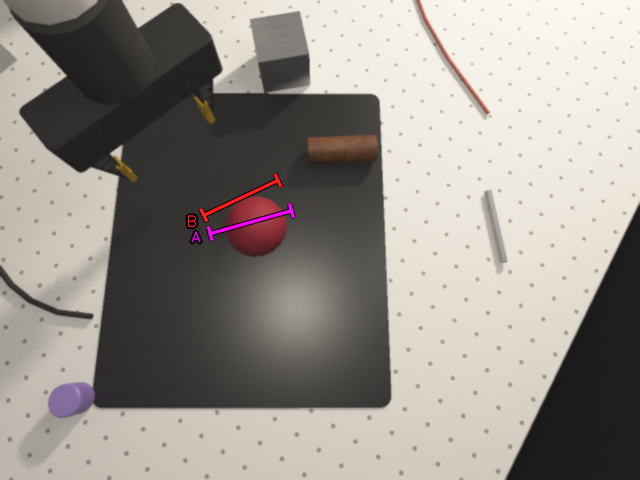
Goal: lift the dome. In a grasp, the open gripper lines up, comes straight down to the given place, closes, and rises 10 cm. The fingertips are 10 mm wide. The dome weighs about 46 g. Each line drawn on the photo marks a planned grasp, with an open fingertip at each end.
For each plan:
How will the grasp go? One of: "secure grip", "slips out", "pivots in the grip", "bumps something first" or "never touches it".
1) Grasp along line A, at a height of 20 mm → slips out
